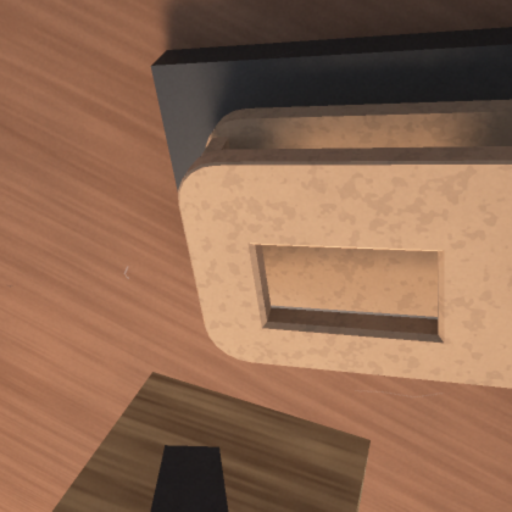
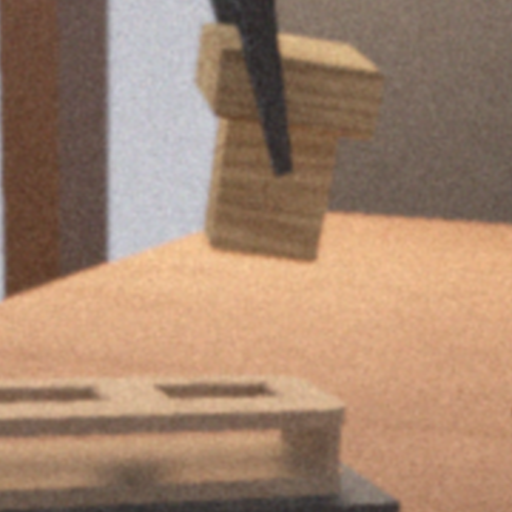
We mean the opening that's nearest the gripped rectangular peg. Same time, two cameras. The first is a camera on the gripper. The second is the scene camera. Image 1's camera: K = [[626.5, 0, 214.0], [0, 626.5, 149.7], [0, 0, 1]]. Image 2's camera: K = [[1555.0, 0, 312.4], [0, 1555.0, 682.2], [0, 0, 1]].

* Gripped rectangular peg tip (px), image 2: (258, 251)
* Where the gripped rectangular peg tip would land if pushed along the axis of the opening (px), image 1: (300, 264)

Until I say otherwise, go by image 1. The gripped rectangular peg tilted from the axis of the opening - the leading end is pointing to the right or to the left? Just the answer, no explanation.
Right
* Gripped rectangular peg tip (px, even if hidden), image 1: (254, 442)
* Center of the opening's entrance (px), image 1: (345, 292)

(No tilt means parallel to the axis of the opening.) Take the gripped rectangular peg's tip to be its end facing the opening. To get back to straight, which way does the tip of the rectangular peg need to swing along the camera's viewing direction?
Toward the camera

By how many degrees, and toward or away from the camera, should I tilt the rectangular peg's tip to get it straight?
8 degrees, toward the camera.
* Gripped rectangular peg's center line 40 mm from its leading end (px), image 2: (287, 70)
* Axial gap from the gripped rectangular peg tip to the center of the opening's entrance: 33 mm
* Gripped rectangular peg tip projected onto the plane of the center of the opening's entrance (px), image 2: (253, 394)
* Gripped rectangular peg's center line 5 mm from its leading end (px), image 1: (240, 476)

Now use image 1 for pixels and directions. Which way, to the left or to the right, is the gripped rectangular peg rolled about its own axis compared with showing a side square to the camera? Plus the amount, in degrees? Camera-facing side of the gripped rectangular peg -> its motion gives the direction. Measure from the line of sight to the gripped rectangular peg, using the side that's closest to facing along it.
Left, 14°

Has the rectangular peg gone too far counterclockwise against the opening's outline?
No
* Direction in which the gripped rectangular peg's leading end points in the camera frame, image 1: [0.36, -0.32, 0.88]
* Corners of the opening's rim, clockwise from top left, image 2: (154, 384), (264, 382), (286, 396), (172, 398)

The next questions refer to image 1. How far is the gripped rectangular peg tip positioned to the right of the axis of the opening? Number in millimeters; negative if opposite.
-8
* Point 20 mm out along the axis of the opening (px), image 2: (222, 305)
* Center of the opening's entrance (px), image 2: (220, 390)

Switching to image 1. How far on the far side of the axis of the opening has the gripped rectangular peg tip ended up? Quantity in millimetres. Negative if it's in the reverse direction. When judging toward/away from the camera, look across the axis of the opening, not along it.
-4

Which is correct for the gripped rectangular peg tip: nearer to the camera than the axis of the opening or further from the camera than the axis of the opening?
Nearer
